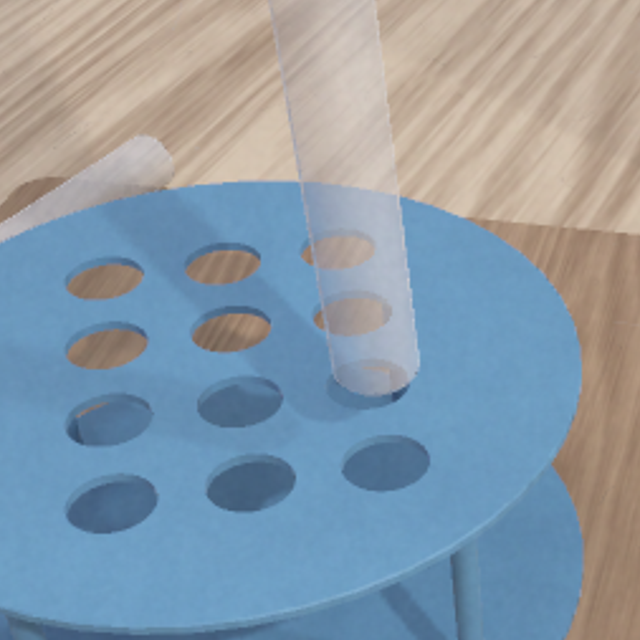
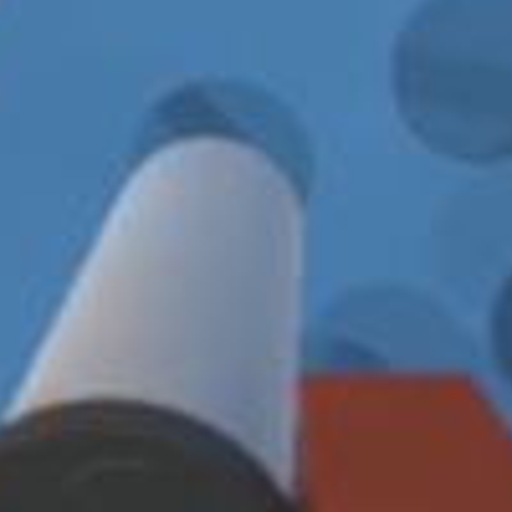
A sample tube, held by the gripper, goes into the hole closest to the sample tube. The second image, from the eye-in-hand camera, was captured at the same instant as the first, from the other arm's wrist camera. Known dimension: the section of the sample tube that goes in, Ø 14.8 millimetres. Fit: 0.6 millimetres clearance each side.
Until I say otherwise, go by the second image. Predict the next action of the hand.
Tilt the sample tube's back end 2.9° down in the image, pivoting on its tip. Shift the sample tube 1.2 mm up in the image. Then slide it straight in.
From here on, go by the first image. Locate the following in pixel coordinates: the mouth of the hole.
[385, 462]
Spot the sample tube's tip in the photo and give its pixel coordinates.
[376, 370]
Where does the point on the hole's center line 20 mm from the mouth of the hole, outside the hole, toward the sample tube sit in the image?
[374, 371]
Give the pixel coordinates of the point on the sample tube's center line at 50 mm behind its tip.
[337, 106]
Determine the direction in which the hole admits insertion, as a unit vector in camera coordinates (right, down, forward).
[0.00, 0.71, 0.71]
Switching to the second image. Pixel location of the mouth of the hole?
[220, 170]
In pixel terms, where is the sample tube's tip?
[209, 229]
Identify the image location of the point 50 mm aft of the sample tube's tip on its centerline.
[176, 350]
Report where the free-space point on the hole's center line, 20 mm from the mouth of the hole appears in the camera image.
[209, 216]
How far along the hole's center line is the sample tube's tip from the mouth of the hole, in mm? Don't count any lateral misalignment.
19.3 mm
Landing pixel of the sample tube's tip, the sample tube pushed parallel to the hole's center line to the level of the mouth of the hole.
[220, 185]
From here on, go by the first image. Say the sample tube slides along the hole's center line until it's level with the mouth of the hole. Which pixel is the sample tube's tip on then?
[387, 458]
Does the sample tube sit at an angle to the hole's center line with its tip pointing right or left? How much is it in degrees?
right, 1.3°
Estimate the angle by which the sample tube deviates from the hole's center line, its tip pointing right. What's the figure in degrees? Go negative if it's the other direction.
1.3
